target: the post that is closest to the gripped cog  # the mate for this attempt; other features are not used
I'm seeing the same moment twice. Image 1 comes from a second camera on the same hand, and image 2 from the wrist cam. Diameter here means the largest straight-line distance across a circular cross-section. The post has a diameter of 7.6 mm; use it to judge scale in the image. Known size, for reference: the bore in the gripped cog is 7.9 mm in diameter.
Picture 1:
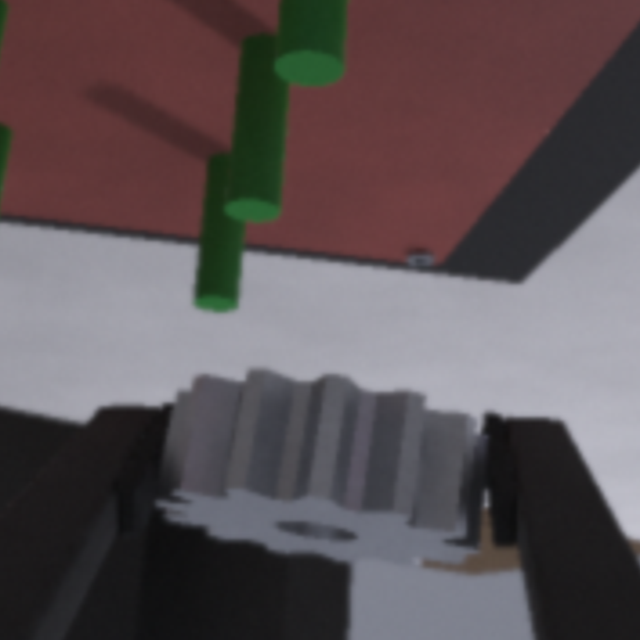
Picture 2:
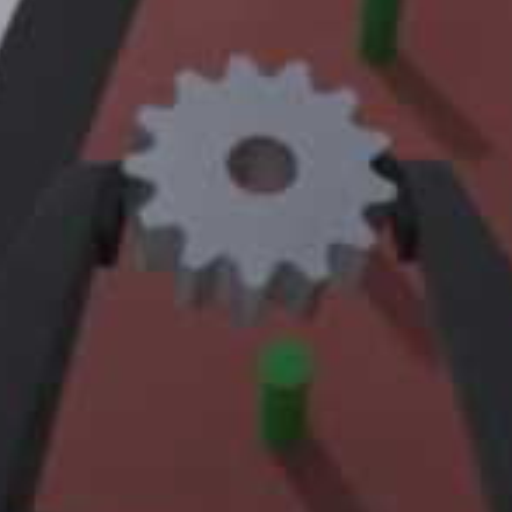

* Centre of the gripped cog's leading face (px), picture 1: (332, 420)
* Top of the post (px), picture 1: (309, 69)
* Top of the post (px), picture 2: (285, 363)
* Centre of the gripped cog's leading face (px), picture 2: (253, 212)
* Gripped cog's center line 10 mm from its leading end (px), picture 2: (262, 167)
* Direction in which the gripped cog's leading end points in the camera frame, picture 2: [-0.12, 0.50, 0.86]
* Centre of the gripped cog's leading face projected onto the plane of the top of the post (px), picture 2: (255, 346)
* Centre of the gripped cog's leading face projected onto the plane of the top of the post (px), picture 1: (349, 82)

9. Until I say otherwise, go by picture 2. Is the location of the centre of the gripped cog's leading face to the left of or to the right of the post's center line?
Left

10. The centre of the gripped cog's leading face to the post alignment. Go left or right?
Right

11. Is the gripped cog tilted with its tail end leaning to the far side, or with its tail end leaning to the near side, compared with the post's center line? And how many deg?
Near side, 1°

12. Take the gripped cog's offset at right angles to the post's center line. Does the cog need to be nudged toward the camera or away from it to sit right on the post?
Toward it

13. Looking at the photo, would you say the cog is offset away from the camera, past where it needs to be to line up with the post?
Yes

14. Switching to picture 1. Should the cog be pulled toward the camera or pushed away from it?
pulled
